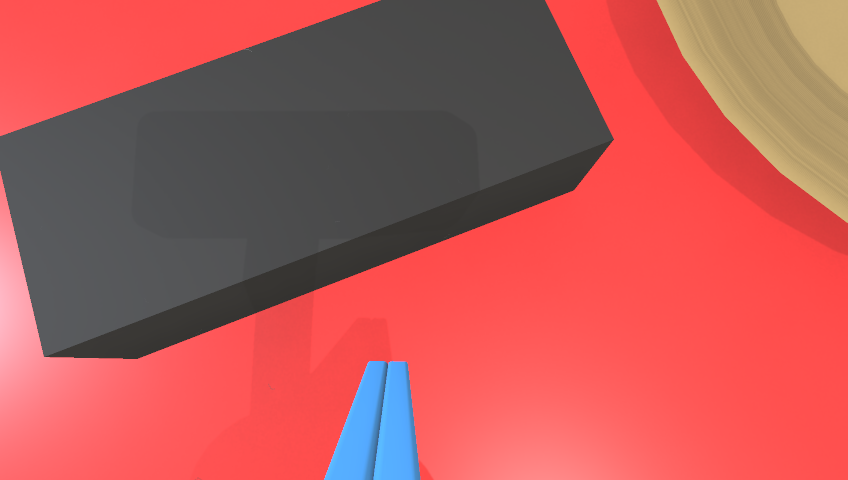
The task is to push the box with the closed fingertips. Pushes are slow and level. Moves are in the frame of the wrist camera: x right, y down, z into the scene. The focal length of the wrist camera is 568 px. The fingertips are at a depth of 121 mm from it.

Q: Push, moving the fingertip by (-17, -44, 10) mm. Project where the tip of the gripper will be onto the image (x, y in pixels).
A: (317, 179)

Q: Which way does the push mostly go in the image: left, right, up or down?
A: up

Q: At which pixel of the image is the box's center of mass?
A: (316, 167)

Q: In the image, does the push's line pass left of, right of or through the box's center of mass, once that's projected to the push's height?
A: Through it

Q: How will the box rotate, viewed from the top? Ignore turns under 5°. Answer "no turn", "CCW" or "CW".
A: no turn

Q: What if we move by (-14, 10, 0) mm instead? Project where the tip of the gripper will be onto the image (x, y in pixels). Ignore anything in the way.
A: (322, 429)

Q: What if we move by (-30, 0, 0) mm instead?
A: (249, 380)

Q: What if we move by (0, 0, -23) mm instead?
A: (381, 413)

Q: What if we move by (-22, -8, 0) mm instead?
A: (284, 344)

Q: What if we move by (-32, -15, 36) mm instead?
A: (282, 294)

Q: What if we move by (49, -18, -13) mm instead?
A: (641, 302)
